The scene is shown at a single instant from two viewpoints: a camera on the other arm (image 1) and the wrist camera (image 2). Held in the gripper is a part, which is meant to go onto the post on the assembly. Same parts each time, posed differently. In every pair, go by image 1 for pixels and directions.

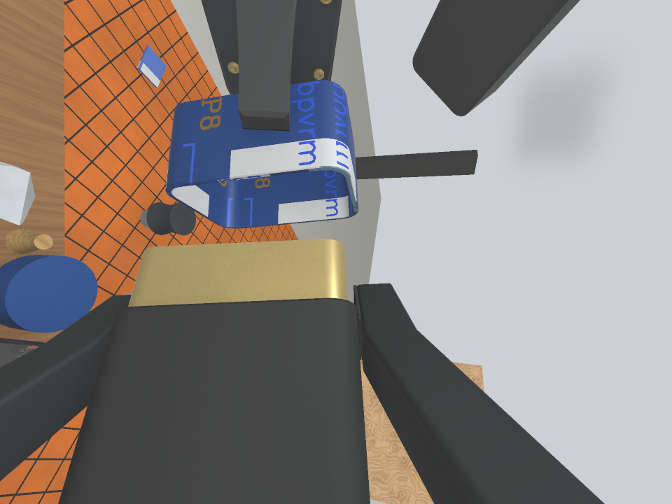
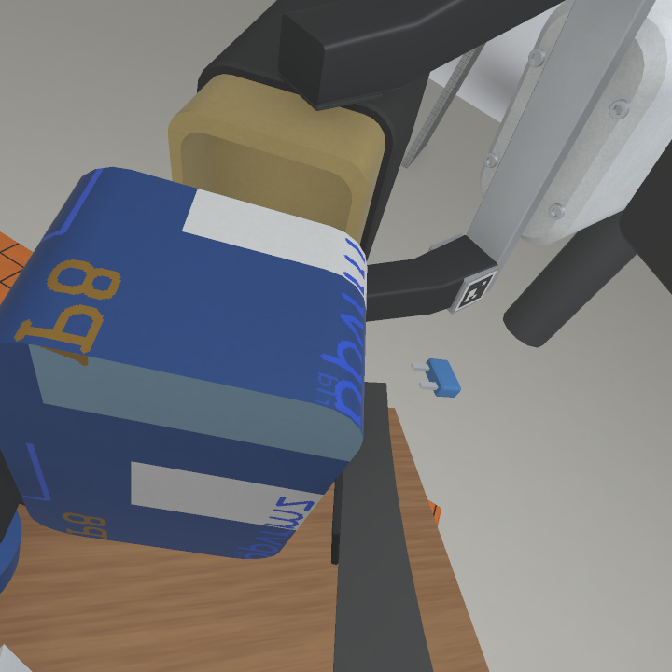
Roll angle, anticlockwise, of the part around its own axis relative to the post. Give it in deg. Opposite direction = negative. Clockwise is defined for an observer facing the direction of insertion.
-8
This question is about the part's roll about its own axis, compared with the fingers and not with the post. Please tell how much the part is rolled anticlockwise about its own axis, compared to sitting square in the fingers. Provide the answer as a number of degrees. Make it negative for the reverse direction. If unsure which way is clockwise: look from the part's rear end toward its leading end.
-17
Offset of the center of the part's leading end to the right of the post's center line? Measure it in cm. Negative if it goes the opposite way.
0.3
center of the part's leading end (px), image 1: (272, 204)
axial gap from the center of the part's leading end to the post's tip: 2.4 cm

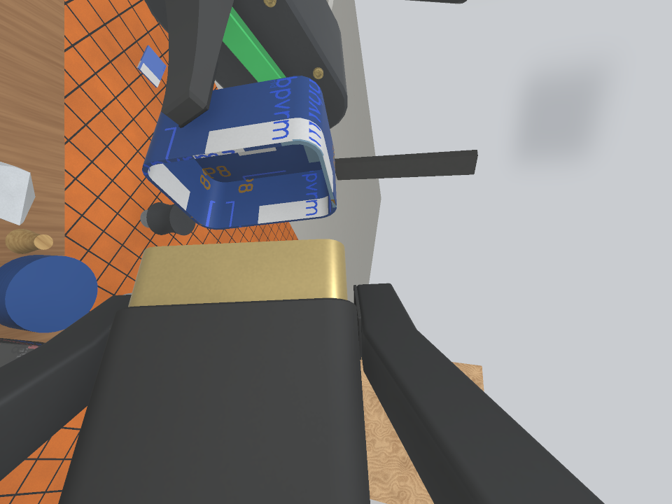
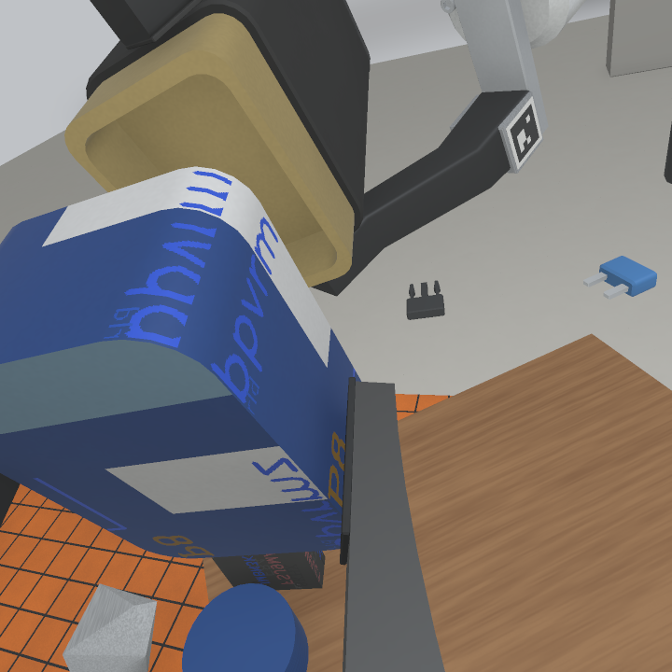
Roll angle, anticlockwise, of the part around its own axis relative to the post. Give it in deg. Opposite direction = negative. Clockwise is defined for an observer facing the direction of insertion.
-7
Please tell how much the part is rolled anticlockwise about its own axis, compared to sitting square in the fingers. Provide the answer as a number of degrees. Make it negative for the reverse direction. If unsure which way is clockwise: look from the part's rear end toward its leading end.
21
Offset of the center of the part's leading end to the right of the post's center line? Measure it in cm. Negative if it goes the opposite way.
-0.5
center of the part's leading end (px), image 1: (249, 194)
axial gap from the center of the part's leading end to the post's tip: 2.9 cm
